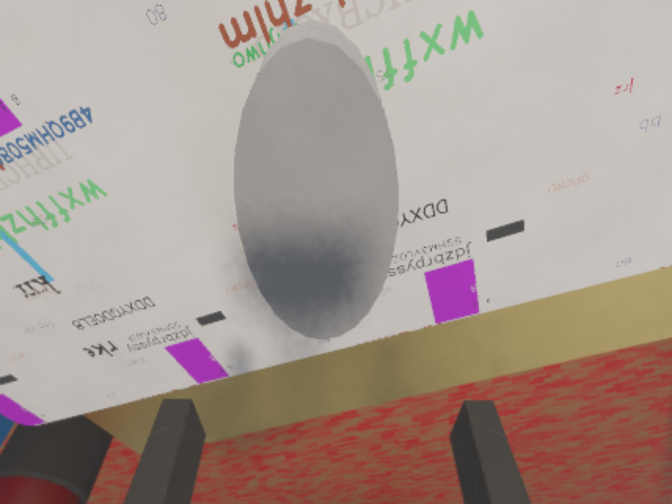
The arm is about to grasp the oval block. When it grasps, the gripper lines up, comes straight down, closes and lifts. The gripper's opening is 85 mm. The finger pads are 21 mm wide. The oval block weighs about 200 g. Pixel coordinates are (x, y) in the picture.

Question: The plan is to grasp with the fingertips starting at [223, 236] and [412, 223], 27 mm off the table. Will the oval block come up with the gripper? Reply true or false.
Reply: true
